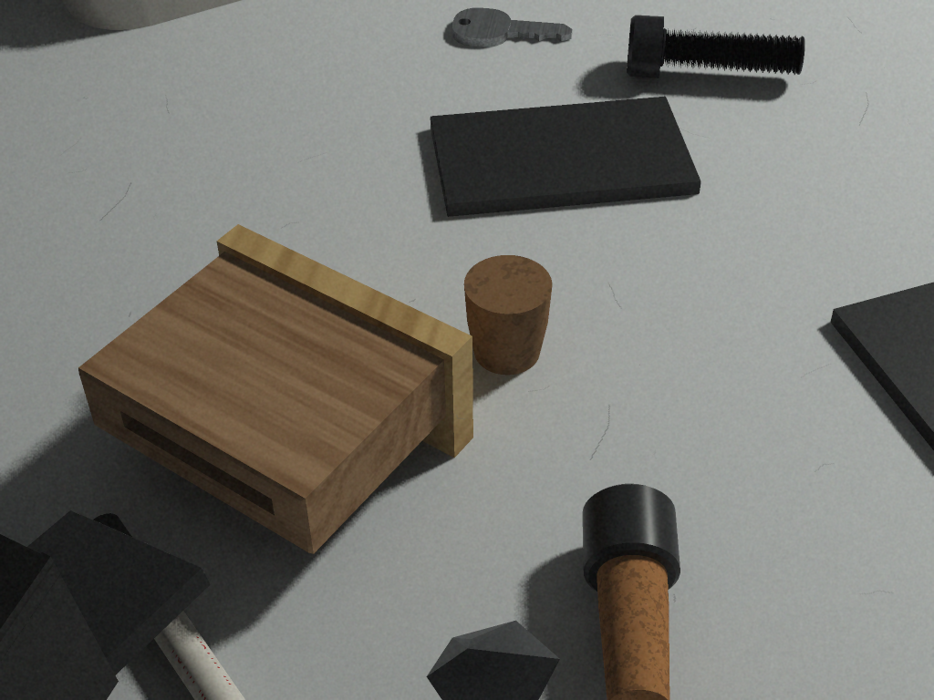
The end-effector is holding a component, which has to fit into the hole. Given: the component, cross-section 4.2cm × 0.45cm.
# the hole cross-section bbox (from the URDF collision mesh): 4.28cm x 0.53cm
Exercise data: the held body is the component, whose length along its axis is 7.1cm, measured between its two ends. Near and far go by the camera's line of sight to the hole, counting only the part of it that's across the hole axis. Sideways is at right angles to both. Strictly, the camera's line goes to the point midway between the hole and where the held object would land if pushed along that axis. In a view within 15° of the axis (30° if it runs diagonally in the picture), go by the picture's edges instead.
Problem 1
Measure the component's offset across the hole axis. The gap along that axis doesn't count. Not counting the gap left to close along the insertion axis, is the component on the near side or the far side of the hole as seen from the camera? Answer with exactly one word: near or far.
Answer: near

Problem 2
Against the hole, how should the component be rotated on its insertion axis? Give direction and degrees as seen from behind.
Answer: Clockwise 17°

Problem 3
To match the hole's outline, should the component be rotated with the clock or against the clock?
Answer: with

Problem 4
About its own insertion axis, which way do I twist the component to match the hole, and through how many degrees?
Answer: Clockwise, through 17 degrees.

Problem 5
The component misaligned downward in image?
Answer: Yes
